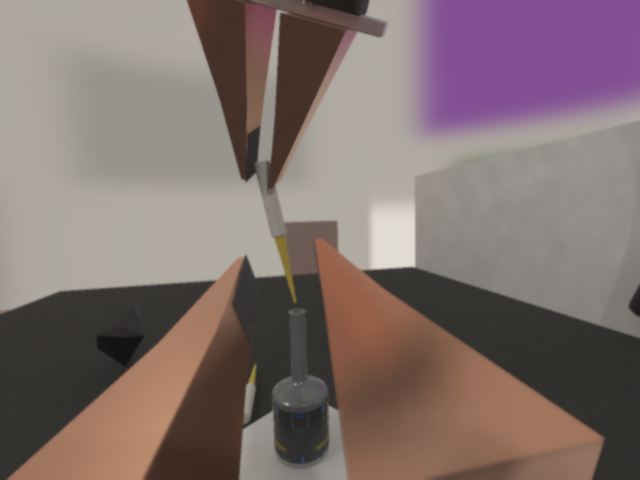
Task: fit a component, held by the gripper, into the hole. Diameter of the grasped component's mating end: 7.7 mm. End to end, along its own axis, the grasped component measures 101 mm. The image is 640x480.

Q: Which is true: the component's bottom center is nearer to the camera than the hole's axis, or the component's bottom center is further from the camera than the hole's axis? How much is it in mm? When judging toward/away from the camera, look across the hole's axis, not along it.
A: Hard to tell from this view: somewhere between 8.0 mm nearer and 2.0 mm further. A closer look or another angle would help.

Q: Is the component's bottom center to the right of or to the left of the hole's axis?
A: Left

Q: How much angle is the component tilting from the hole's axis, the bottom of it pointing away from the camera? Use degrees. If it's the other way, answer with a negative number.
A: 6

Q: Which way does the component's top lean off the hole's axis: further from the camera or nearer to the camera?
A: Nearer

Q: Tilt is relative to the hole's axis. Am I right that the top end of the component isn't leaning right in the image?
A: Yes

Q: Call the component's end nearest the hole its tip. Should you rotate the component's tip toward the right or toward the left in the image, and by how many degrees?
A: Toward the left, 11°
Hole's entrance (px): (297, 311)
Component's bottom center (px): (295, 302)
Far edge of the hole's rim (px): (297, 309)
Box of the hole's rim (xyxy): [291, 309, 302, 312]
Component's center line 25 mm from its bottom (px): (287, 269)
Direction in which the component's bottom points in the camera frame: [0.21, 0.96, 0.19]
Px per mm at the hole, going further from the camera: 0.4
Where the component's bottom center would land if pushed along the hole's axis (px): (295, 312)
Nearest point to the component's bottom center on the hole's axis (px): (297, 301)
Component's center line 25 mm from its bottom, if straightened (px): (294, 268)
